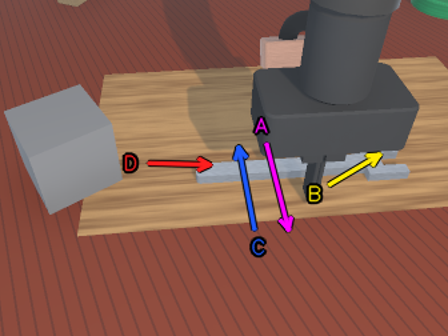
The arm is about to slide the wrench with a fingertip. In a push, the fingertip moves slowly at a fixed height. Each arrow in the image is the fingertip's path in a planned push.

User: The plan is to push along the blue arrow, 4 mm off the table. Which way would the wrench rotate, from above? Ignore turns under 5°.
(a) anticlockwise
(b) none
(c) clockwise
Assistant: c
